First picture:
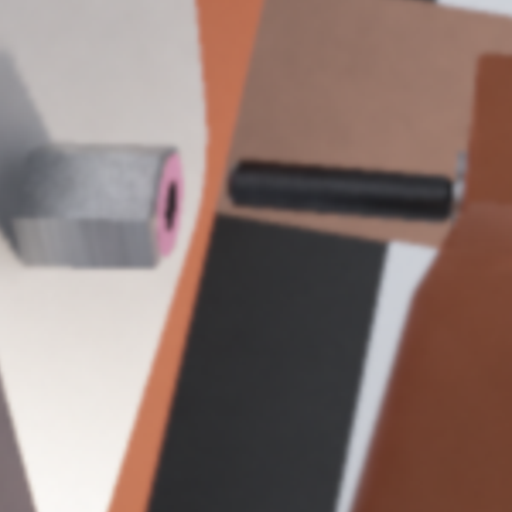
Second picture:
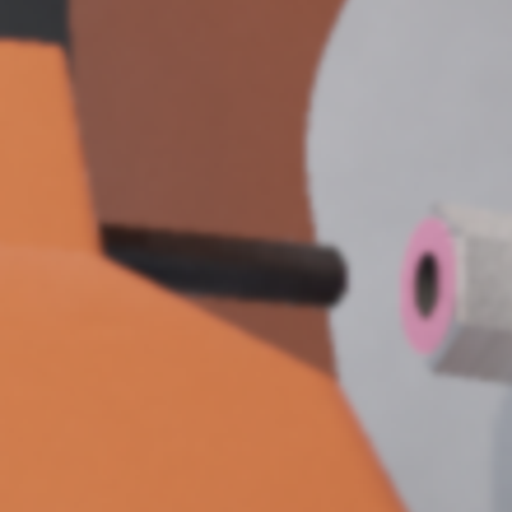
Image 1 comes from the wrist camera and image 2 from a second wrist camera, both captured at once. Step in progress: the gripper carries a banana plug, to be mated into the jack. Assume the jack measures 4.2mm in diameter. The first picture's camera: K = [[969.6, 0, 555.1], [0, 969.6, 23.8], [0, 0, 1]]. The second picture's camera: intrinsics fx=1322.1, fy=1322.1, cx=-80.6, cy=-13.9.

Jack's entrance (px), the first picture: x=170, y=205
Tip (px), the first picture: x=230, y=182
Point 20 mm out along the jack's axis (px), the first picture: x=421, y=209
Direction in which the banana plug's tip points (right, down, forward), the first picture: [-0.99, -0.10, -0.08]
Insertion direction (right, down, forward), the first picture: [-0.99, -0.04, -0.14]
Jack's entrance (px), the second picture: x=427, y=285
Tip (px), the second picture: x=341, y=278
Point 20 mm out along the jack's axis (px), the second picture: x=103, y=236
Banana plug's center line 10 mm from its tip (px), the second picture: x=184, y=263
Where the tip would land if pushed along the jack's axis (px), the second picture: x=413, y=289
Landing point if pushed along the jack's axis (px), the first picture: x=171, y=180

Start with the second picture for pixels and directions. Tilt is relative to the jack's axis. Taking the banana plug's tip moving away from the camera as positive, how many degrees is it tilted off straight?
3°

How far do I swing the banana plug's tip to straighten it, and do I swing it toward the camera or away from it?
3°, toward the camera

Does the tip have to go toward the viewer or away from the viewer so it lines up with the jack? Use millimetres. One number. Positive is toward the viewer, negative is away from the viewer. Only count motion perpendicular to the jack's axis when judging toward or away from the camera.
2.0

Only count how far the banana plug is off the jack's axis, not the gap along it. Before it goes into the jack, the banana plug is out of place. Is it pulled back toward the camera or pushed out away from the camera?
Pushed out

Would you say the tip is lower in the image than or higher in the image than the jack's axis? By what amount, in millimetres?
0.4 mm lower

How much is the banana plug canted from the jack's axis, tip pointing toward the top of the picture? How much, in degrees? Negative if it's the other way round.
3

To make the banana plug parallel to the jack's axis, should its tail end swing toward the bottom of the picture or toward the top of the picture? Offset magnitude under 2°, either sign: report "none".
Up

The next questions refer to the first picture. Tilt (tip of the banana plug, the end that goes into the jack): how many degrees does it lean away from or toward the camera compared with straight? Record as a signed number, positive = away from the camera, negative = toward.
3°

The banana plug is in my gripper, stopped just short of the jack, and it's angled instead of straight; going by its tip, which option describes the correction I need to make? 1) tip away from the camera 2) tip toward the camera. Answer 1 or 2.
2
